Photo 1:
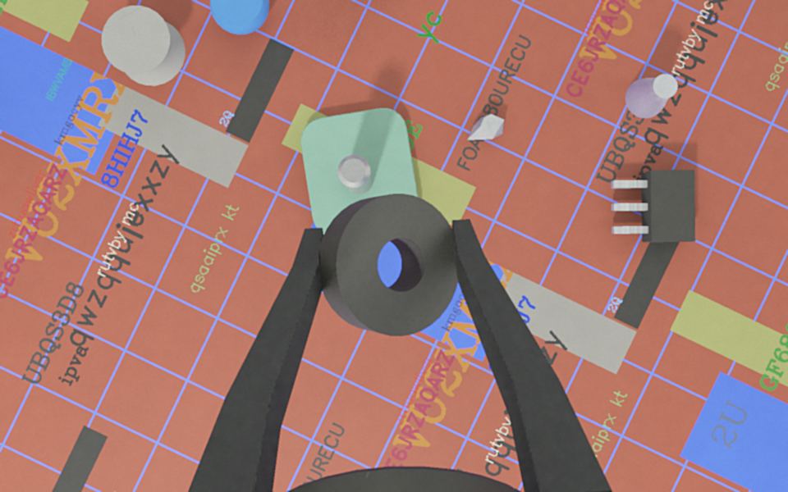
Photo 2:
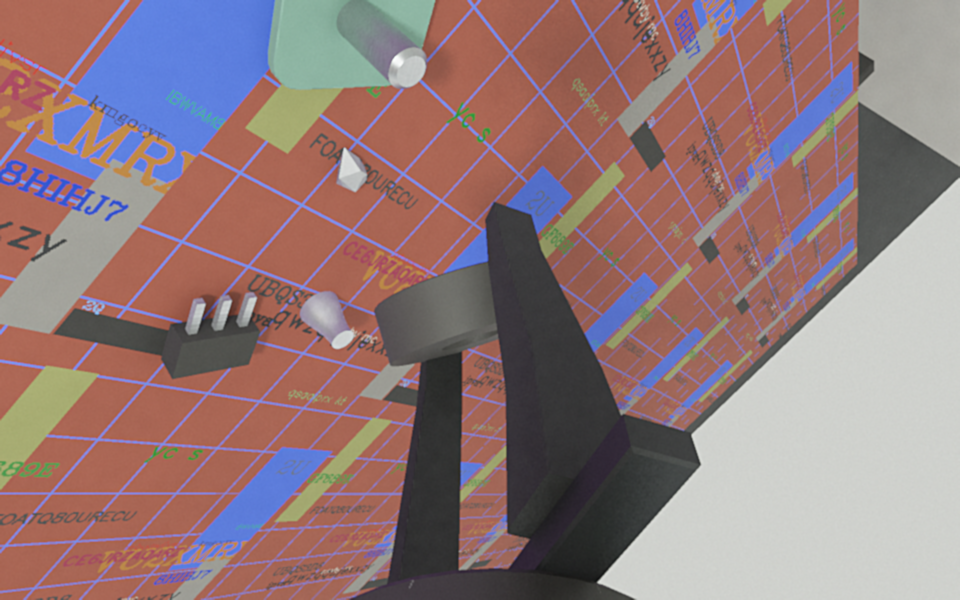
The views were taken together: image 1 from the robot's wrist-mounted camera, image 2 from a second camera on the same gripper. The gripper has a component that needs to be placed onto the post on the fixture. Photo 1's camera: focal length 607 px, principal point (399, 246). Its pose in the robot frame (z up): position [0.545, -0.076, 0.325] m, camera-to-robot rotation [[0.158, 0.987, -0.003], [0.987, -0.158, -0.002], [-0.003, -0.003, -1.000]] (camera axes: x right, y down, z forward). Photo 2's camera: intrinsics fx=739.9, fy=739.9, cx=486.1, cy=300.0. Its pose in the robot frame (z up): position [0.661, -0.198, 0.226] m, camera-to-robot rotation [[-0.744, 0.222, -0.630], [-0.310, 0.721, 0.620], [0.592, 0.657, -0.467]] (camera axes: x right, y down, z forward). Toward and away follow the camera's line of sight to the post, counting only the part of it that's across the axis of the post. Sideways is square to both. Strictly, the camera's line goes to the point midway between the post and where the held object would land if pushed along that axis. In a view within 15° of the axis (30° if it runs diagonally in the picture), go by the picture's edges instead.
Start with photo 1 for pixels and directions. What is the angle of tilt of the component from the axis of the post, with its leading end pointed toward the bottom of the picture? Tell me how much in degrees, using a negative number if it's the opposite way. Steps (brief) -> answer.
Leading end at (379, 263)
10 mm back along its center line: (395, 264)
If it were straight, that would be at (378, 264)
The difference has a component of 0.2 px toward the top of the picture
At about 3.31 px/mm, that's 0.2 / 3.31 = 0.1 mm
Its tail end leans asin(0.1 / 10) = 1° that way, so its leading end points toward the bottom of the picture
=> +1

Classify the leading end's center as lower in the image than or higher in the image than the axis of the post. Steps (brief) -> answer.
Leading end at (379, 263), post at (353, 170)
Gap along the axis ≈ 87.8 mm
Pushed straight on, it lands at (386, 259)
Its miss has a component of 88.4 px toward the bottom of the picture
Scale that way ≈ 2.16 px/mm
Offset = 88.4 / 2.16 = 40.9 mm
=> Lower

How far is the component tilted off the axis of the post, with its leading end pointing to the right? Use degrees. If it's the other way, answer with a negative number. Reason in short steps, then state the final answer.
Leading end at (379, 263)
10 mm back along its center line: (395, 264)
If it were straight, that would be at (378, 264)
The difference has a component of 16.6 px to the right
At about 3.31 px/mm, that's 16.6 / 3.31 = 5.0 mm
Its tail end leans asin(5.0 / 10) = 30° that way, so its leading end points to the left
=> -30
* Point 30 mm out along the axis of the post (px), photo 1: (347, 161)
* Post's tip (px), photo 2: (411, 71)
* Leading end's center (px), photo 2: (455, 286)
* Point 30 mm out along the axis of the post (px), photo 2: (462, 120)
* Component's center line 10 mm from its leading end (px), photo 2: (467, 324)
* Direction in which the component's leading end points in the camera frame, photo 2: [-0.30, -0.94, 0.14]
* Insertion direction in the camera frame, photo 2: [-0.59, -0.66, 0.47]
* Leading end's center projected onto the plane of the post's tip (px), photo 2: (291, 100)

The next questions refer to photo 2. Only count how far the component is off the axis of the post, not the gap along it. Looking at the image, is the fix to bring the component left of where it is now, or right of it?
The fix is to bring it right.
